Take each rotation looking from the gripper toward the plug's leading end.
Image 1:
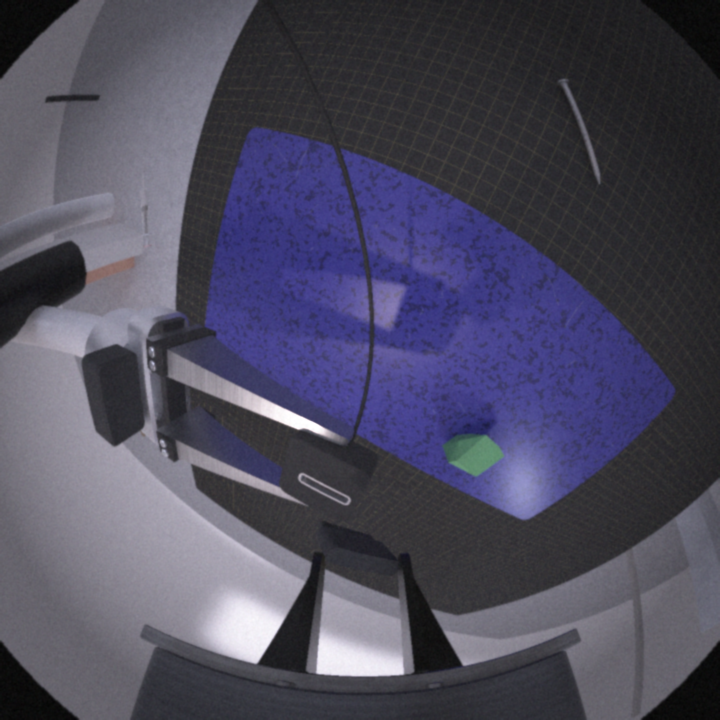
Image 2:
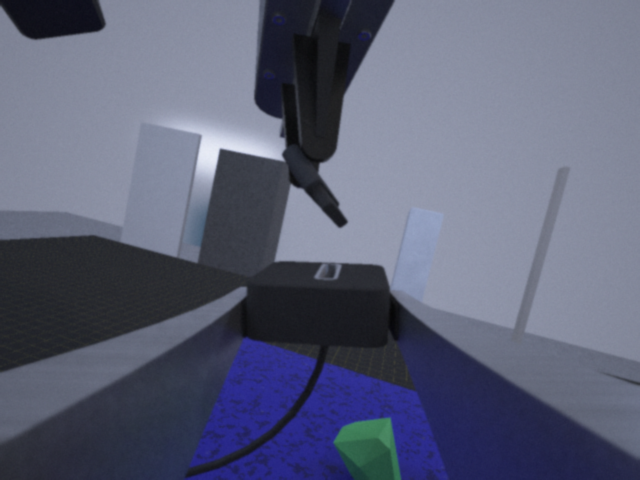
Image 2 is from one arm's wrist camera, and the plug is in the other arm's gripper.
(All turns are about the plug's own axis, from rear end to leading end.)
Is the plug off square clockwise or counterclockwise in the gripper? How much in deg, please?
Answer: clockwise, 25°
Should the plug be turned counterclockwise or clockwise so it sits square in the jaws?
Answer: counterclockwise
